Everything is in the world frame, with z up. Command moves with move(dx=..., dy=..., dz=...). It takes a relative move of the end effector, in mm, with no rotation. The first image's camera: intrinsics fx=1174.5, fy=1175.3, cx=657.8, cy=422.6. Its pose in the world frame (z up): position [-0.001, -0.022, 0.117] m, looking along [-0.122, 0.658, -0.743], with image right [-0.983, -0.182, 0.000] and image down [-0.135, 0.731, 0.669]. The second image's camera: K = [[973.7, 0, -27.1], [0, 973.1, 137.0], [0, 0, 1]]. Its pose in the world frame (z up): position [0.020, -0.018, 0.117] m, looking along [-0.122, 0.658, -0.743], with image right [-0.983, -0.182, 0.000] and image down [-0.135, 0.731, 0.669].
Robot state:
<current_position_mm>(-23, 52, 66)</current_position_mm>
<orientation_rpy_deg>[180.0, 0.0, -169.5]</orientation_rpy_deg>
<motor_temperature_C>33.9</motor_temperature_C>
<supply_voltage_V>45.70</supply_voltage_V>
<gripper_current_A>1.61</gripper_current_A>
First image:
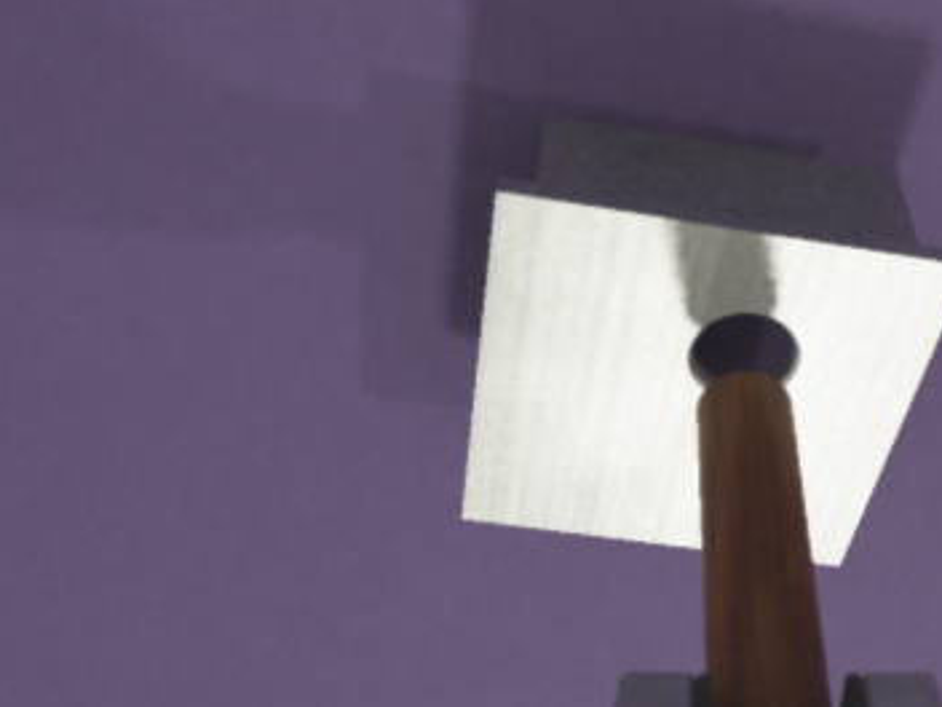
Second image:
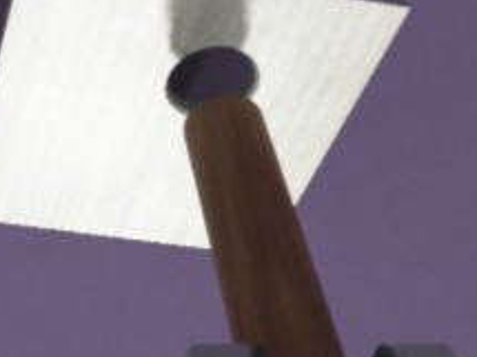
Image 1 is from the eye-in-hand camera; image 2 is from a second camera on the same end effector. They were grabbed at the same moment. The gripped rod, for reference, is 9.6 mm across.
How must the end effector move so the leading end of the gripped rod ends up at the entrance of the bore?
move(dx=-1, dy=1, dz=-9)
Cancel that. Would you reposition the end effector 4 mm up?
move(dx=0, dy=0, dz=4)
